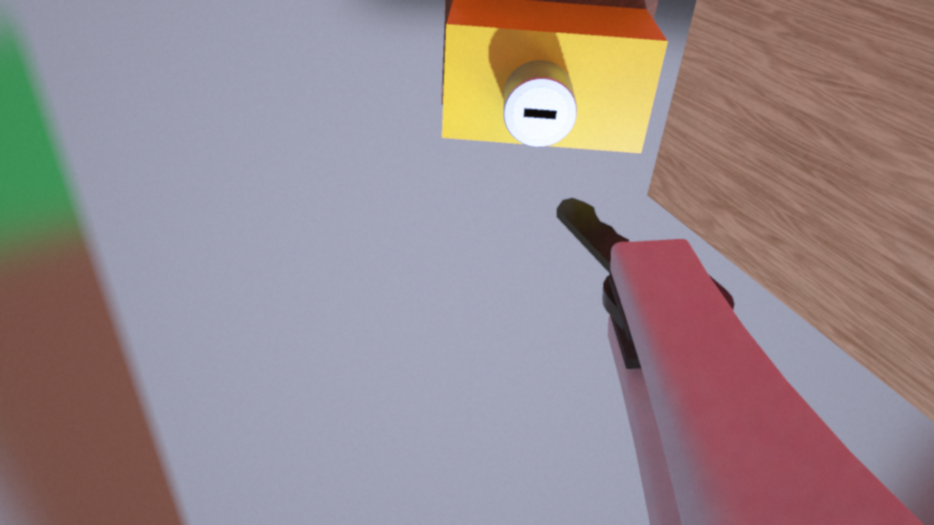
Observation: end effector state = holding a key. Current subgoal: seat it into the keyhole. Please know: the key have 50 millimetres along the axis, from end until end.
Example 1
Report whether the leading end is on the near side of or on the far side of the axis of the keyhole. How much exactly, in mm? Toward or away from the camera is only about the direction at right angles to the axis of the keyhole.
Far side, 8.7 mm
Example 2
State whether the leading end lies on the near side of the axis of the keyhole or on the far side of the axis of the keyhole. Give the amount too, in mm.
Far side, 8.7 mm
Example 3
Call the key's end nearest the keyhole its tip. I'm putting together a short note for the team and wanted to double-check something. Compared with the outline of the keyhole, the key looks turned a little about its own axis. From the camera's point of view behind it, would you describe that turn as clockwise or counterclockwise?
Counterclockwise
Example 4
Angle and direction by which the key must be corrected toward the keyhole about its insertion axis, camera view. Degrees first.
7° clockwise
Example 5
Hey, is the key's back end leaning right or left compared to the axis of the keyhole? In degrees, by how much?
Right, 22°
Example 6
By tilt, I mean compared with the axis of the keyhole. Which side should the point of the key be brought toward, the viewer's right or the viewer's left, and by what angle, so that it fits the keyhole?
The viewer's right, 22°
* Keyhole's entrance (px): (540, 113)
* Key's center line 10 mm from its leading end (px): (587, 223)
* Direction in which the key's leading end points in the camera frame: [-0.32, -0.51, 0.80]
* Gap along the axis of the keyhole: 32.6 mm
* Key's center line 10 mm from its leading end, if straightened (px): (570, 226)
